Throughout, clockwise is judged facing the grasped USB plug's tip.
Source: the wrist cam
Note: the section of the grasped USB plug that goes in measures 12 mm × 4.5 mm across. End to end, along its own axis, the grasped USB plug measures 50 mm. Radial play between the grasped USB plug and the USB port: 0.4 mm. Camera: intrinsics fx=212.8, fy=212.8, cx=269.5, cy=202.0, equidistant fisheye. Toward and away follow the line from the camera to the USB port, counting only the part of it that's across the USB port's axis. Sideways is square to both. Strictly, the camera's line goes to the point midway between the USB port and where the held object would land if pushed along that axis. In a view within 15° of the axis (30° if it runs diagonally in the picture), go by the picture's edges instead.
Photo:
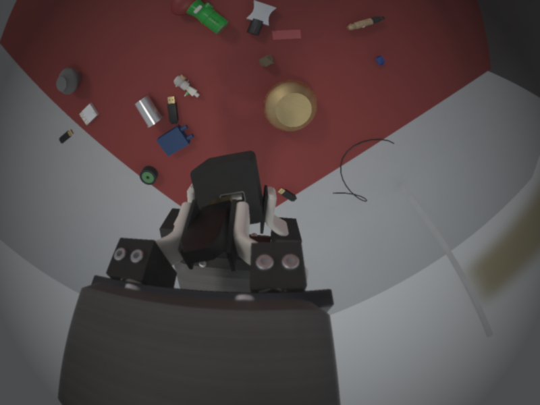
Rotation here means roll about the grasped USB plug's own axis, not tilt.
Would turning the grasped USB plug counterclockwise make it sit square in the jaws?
yes
